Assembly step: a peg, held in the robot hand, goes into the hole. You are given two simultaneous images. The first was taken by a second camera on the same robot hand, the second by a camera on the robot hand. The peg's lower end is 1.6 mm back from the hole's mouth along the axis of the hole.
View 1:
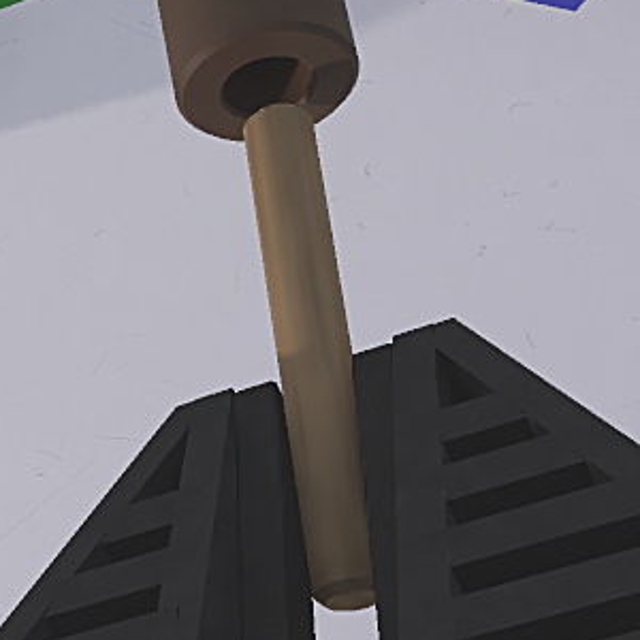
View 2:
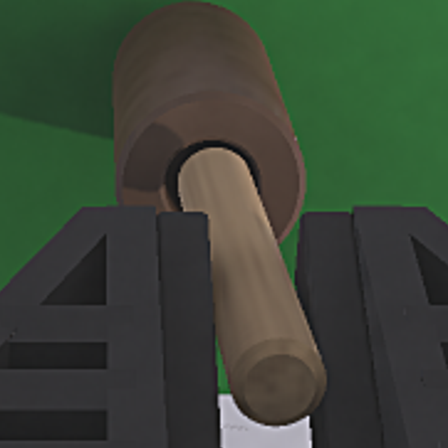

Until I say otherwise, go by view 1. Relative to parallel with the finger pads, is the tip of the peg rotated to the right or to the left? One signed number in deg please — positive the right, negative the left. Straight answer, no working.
2

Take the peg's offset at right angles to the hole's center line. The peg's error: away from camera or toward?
Away from the camera.

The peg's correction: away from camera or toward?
Toward the camera.

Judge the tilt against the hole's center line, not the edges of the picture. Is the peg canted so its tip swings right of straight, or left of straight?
Right

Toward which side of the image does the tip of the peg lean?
Right
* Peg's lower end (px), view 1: (277, 119)
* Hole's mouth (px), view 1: (268, 88)
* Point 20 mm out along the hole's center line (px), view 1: (333, 394)
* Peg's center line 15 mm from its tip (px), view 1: (313, 347)
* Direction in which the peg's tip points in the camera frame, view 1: [-0.11, -0.91, 0.40]
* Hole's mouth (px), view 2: (210, 186)
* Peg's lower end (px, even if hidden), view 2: (213, 180)
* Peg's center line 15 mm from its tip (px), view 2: (242, 270)
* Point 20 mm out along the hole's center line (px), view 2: (232, 307)
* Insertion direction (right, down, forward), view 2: [0.00, -0.37, 0.93]
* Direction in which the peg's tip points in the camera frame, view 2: [-0.04, -0.38, 0.92]
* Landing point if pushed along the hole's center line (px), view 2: (212, 172)
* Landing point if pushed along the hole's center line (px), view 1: (272, 96)
